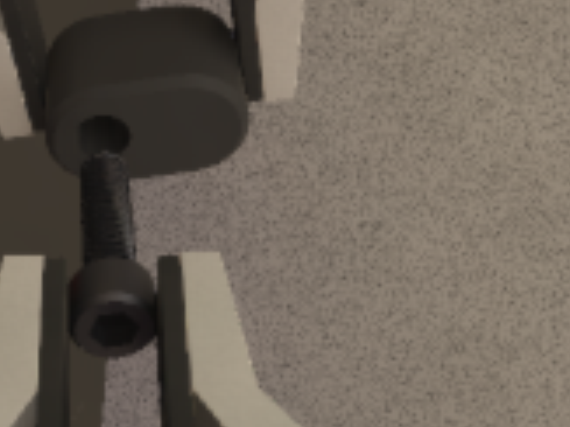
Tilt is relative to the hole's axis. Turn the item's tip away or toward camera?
toward

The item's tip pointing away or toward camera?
away
